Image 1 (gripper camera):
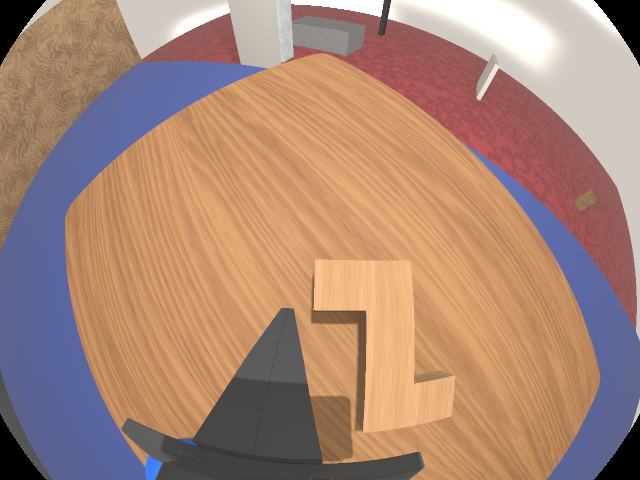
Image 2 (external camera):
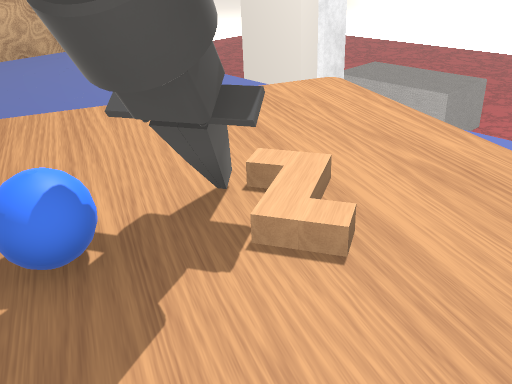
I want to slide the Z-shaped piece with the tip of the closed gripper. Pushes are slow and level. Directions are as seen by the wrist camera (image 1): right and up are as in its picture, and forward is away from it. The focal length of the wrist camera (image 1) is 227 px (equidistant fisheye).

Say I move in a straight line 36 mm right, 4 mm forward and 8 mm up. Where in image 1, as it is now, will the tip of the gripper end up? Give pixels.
(350, 303)

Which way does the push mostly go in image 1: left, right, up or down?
right

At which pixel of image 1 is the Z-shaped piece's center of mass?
(386, 347)

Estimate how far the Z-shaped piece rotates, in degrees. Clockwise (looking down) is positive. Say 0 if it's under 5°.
18
